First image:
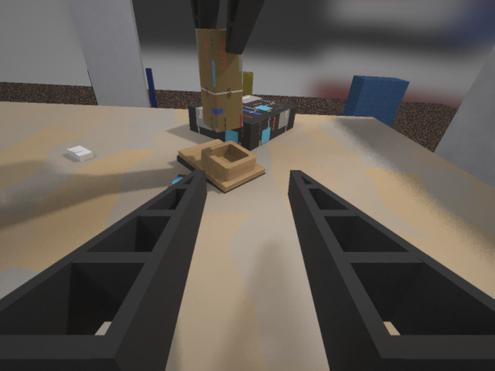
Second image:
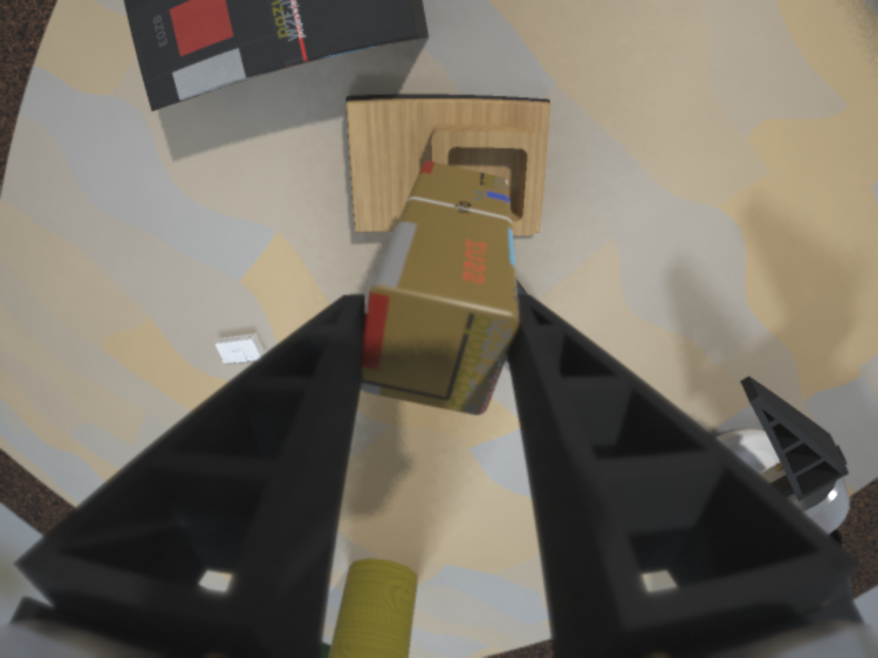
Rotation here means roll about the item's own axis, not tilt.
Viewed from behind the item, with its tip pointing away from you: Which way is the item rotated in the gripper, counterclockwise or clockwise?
Clockwise
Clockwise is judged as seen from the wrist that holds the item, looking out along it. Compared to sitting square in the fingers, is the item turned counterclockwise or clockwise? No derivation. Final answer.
Clockwise
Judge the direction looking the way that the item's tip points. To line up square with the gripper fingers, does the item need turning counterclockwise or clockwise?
Counterclockwise
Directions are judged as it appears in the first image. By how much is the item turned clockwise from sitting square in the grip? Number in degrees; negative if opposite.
+11
